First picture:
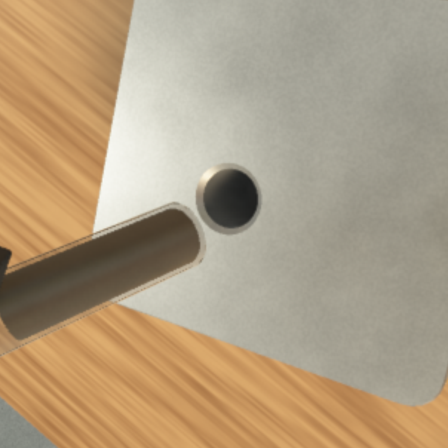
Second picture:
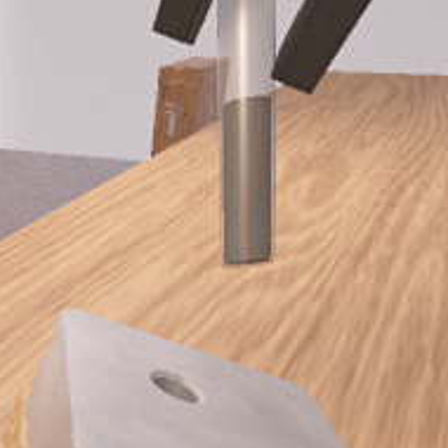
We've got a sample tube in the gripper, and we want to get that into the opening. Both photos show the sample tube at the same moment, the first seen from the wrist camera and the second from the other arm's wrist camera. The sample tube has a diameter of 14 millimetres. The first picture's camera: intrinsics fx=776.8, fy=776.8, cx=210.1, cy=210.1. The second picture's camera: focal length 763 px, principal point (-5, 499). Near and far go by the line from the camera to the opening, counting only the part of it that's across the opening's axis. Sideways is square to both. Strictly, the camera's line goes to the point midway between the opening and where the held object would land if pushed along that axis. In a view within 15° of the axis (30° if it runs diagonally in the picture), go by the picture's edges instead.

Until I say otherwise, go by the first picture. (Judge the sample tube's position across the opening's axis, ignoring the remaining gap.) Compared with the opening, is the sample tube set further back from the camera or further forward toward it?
Further forward
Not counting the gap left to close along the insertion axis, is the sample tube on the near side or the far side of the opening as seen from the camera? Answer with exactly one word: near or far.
near
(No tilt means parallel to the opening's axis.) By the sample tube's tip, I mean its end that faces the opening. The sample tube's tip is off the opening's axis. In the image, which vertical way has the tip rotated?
Up
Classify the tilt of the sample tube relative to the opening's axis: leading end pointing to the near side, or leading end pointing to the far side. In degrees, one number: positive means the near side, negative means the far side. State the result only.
31
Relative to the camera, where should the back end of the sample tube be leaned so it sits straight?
Toward the camera
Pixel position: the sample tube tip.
(186, 232)
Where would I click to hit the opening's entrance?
(228, 198)
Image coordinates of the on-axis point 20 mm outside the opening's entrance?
(194, 204)
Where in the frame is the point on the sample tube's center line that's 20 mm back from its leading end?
(104, 268)
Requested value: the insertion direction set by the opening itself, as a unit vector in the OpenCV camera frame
[0.41, -0.08, 0.91]
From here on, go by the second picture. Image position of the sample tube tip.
(247, 265)
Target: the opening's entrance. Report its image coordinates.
(177, 386)
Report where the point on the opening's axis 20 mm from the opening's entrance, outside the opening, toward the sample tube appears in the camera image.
(208, 328)
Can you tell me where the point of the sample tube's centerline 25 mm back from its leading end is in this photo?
(246, 166)
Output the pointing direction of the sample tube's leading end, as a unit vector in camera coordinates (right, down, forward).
[0.07, 0.98, 0.20]
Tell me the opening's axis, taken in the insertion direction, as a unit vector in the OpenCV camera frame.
[-0.31, 0.77, 0.55]
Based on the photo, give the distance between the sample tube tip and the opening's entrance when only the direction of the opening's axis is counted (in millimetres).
42.0
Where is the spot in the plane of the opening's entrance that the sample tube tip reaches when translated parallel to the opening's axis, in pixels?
(177, 398)
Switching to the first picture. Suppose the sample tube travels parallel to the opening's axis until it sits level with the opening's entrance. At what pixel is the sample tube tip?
(259, 215)
